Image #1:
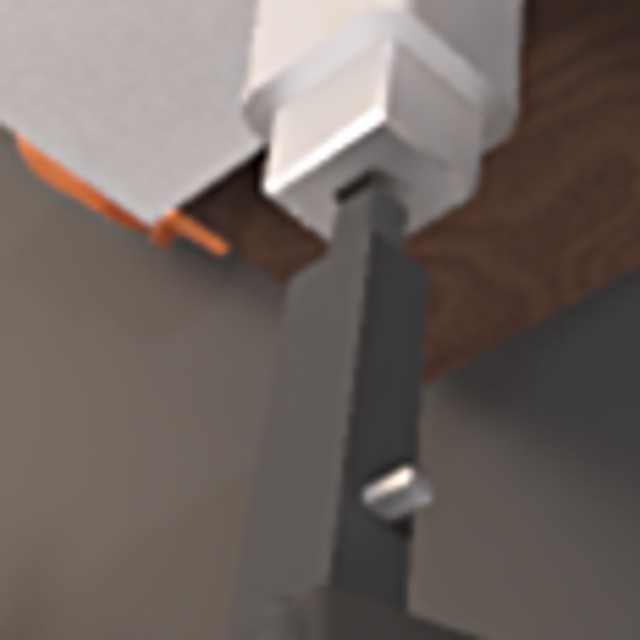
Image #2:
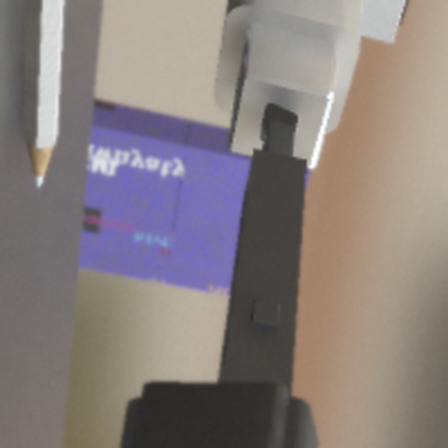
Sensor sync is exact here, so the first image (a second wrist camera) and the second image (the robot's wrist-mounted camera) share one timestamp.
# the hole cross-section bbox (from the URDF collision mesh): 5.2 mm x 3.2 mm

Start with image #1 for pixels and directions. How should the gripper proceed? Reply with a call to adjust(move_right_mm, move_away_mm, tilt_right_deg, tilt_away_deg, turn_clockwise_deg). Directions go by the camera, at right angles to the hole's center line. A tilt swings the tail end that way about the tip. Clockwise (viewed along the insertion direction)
adjust(0.0, 0.2, 1, 0, 0)
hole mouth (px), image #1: [370, 195]
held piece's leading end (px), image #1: [368, 205]
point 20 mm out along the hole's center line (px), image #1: [341, 459]
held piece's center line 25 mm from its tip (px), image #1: [326, 545]
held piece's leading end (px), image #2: [279, 134]
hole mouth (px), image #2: [278, 125]
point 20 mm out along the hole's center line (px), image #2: [258, 297]
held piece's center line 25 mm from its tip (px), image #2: [256, 354]
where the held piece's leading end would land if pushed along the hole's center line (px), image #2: [280, 126]
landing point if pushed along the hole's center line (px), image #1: [370, 193]
